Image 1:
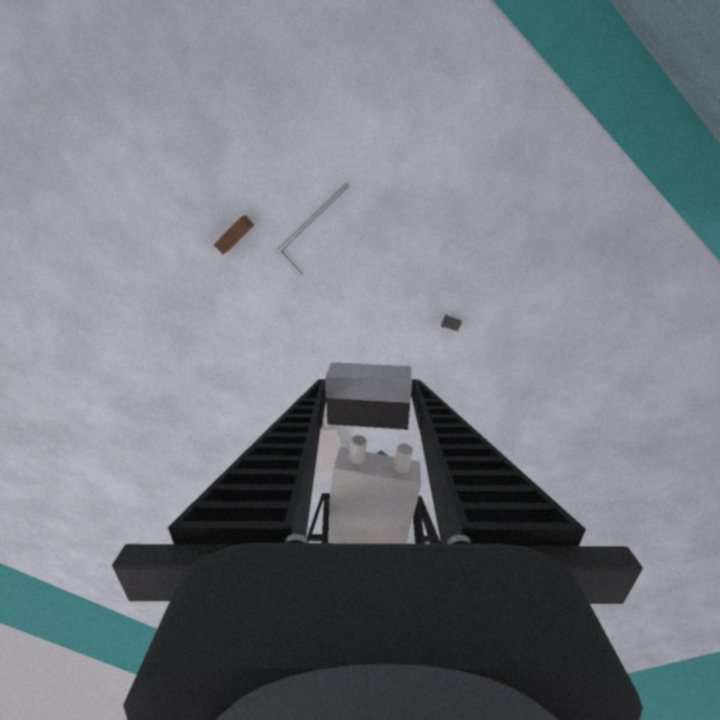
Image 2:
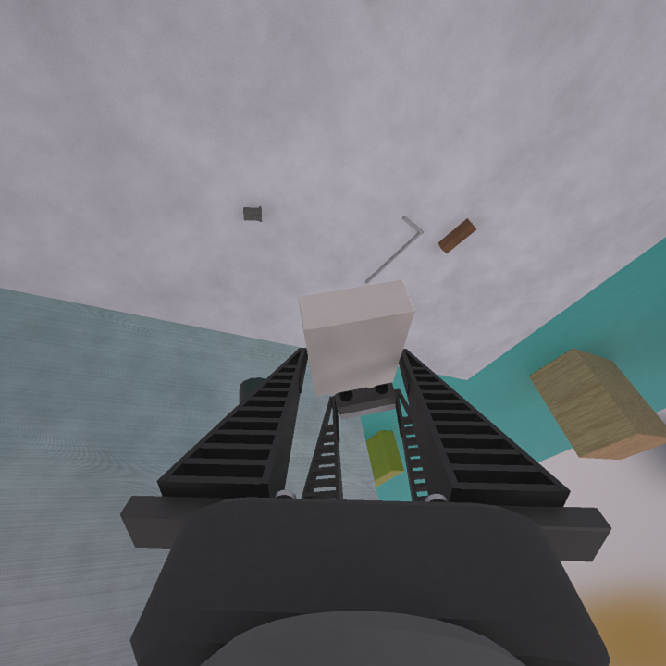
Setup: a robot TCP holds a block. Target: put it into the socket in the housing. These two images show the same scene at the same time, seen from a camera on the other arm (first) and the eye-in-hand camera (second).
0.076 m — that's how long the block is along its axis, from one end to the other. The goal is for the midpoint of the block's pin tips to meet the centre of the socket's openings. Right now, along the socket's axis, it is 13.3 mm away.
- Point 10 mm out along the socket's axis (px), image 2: (362, 384)
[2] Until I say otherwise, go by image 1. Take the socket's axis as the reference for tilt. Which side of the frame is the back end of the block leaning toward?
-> Left
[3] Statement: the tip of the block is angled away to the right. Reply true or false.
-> true
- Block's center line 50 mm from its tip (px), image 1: (368, 519)
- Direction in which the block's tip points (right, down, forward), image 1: [0.12, -0.90, -0.43]
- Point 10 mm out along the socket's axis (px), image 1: (368, 436)
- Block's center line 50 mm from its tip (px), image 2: (353, 339)
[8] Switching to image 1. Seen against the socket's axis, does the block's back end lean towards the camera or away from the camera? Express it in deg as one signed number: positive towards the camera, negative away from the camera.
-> 0
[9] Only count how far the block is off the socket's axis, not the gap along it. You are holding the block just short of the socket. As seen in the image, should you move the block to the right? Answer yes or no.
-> No
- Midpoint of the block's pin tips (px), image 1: (382, 443)
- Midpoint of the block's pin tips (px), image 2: (351, 385)
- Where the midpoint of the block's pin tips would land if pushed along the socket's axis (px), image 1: (383, 419)
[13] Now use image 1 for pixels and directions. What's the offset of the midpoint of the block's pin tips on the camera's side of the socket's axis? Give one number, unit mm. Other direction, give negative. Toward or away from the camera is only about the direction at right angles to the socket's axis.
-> 0.6
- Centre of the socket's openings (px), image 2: (363, 391)
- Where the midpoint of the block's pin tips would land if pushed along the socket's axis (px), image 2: (353, 394)
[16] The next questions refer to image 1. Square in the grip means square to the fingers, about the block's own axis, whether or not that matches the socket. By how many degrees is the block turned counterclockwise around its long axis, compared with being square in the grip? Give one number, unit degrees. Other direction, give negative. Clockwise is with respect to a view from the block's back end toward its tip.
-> 12
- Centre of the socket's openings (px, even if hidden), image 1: (368, 418)
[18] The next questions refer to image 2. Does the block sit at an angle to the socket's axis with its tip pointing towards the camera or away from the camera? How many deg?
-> 0°
